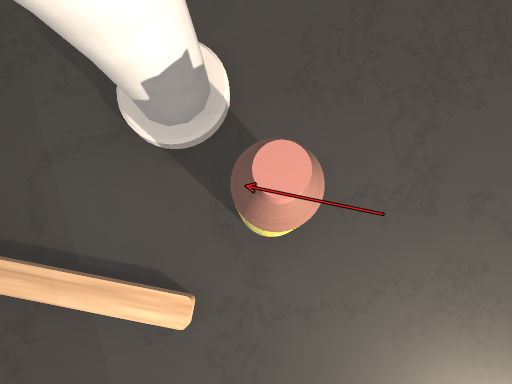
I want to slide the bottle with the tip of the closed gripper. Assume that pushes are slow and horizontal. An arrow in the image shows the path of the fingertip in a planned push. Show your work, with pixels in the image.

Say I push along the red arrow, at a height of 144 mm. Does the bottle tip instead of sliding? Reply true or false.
Center of mass: [274, 193]
Path: [383, 214] to [246, 186]
The push is 144 mm up, and the edge of the base is 27 mm past the center of mass.
Tipping takes table friction over about 0.2, and most tables have more.
Answer: true
